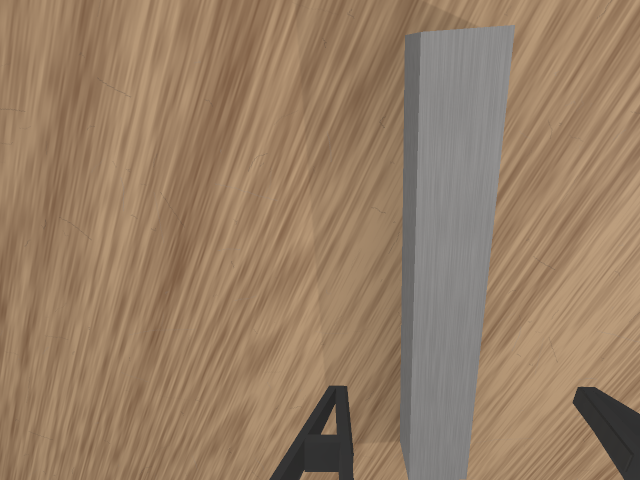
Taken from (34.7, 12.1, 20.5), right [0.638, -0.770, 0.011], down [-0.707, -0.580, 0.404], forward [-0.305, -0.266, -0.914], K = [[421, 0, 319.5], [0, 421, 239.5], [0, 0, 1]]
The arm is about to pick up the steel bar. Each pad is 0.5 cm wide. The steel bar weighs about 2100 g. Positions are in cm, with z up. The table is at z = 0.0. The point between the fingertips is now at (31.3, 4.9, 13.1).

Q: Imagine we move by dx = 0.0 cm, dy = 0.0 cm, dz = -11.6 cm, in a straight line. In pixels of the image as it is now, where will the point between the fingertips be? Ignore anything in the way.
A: (384, 216)

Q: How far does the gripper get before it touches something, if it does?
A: About 10.1 cm
